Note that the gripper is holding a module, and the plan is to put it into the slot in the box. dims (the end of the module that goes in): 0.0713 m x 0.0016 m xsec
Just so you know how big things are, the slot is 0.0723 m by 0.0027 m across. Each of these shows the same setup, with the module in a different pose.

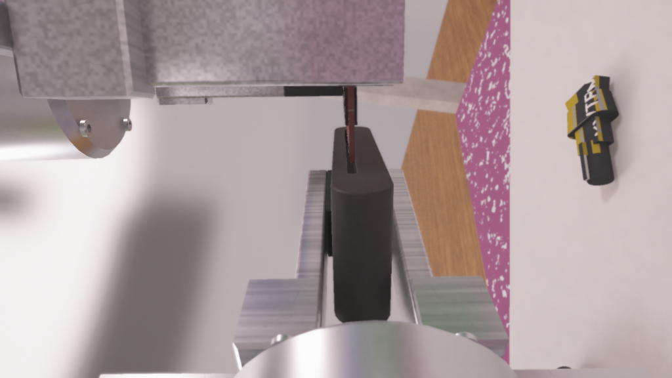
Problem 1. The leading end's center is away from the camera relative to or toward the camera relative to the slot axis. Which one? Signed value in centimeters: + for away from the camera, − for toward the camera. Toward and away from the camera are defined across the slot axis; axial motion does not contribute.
-0.04
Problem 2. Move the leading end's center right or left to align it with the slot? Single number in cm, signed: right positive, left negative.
0.00
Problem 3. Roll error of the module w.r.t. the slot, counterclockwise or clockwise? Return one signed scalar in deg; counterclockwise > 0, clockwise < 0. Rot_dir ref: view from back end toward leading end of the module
0
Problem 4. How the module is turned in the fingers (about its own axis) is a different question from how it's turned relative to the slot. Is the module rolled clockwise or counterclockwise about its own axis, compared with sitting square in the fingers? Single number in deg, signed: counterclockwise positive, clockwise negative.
-10
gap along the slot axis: 0.31 cm

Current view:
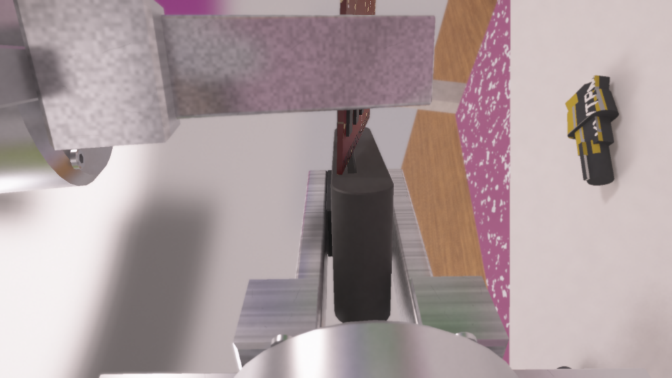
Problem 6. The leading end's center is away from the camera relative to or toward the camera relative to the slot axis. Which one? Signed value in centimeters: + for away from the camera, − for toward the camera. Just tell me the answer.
-0.48
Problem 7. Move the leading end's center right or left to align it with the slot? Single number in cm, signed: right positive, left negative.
-0.28
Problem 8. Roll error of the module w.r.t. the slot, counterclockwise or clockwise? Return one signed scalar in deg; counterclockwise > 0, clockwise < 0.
-10
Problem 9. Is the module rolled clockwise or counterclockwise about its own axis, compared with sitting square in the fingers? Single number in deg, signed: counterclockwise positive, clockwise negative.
-25
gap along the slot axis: 0.34 cm

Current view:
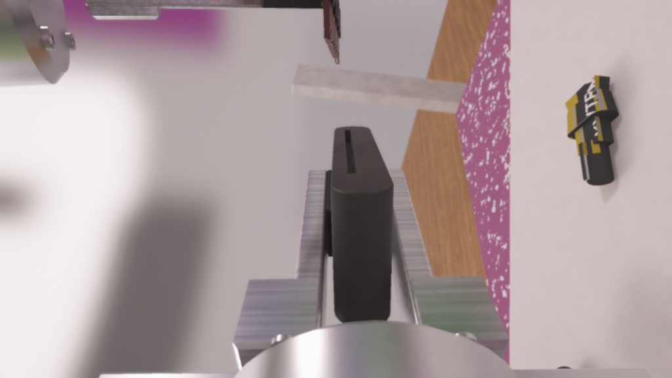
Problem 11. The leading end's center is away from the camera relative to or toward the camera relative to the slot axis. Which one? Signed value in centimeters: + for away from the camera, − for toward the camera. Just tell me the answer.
+0.01
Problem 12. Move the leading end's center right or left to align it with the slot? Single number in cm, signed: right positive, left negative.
+0.51
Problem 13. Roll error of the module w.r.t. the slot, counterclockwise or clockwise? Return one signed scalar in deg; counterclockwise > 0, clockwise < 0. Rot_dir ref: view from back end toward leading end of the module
-2
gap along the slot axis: 3.28 cm

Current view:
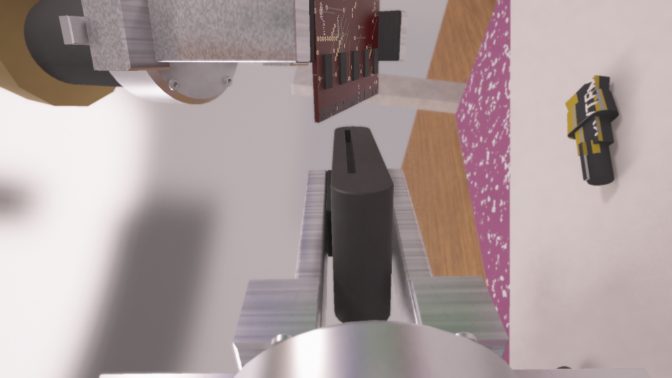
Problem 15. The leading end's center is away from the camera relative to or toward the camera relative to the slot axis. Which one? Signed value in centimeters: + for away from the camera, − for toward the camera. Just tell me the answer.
+1.41
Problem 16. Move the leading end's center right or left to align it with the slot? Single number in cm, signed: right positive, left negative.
-0.15
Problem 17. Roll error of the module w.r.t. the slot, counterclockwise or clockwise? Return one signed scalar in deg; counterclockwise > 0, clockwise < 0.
-21
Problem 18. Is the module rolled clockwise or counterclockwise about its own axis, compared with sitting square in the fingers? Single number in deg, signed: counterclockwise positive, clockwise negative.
+8
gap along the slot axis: 1.36 cm
